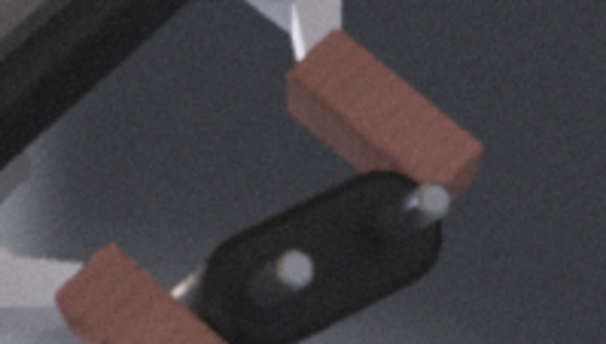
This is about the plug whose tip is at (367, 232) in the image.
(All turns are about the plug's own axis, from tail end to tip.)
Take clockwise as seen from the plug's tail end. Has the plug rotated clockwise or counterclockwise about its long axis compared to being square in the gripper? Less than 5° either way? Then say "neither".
Counterclockwise

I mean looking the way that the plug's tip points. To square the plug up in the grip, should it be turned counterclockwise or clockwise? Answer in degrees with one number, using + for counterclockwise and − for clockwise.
-18

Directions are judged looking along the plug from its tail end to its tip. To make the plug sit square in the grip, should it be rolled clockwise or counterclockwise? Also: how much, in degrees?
Clockwise, 18°
